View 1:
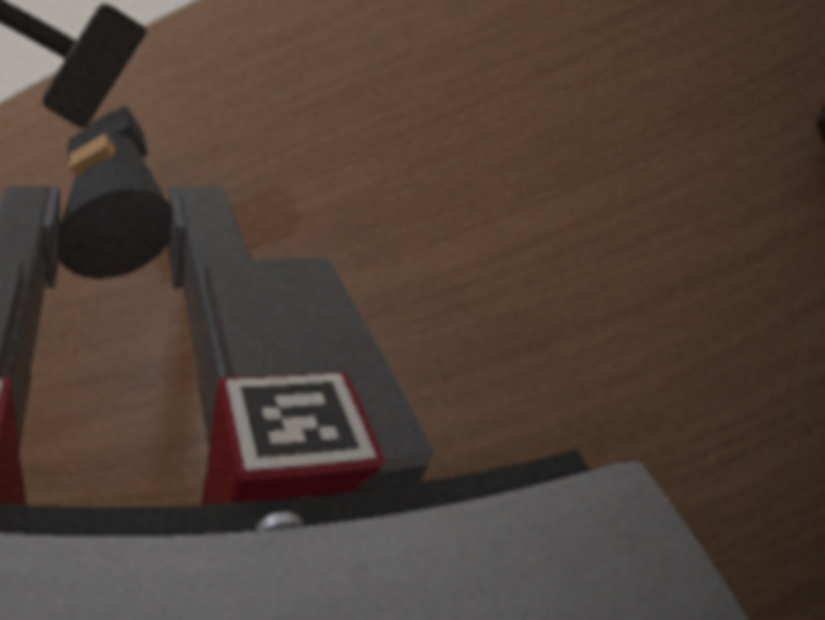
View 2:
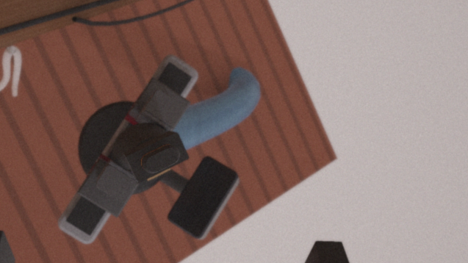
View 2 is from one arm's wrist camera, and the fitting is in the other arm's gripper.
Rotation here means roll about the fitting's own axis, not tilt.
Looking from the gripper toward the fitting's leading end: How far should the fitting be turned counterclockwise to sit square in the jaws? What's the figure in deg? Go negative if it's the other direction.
-32
